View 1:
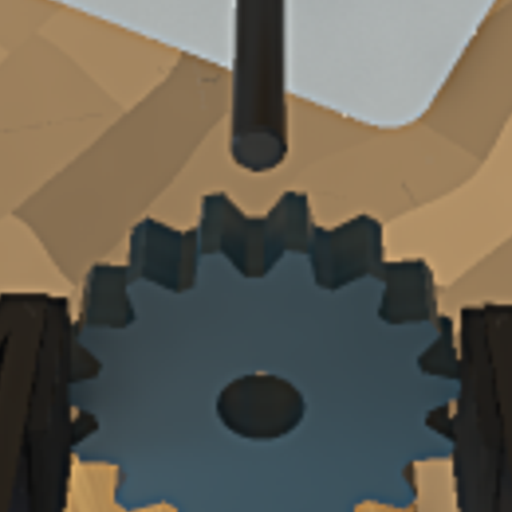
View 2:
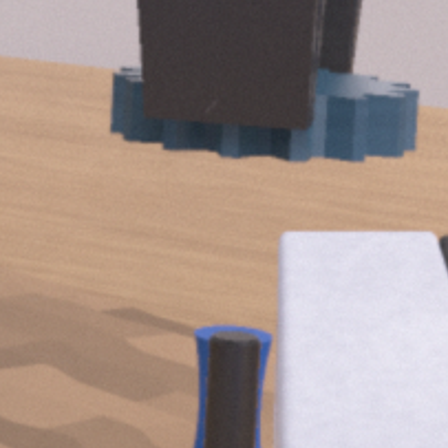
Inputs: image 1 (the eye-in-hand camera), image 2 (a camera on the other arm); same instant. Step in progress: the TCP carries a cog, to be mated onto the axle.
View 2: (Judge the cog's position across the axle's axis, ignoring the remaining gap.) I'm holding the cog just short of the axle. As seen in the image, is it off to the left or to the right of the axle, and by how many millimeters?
To the right, 2 mm
